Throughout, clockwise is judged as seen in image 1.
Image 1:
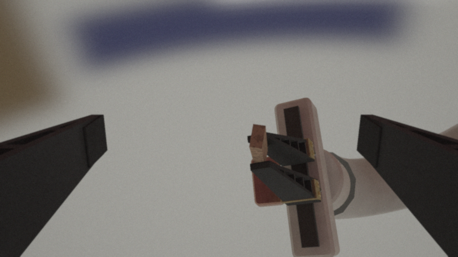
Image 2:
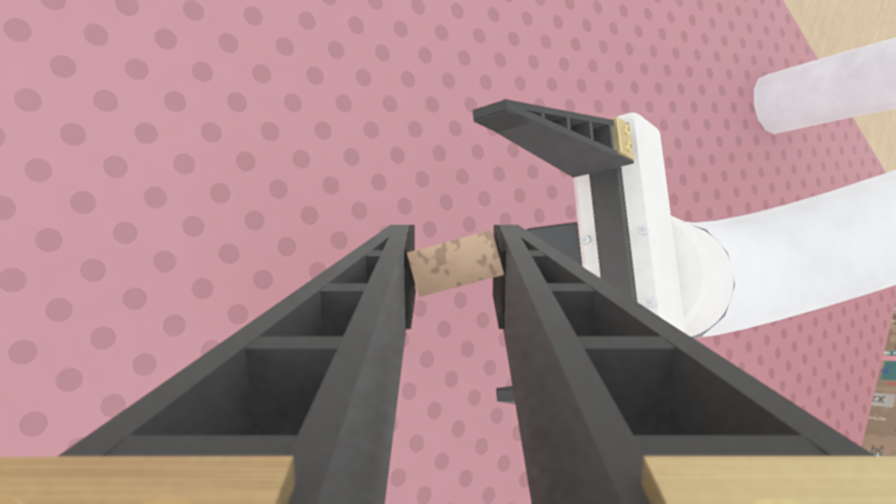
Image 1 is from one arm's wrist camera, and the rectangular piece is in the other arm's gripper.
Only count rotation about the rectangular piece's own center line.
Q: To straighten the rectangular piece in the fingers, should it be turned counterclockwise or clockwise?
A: counterclockwise

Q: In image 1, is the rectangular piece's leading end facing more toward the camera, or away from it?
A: toward
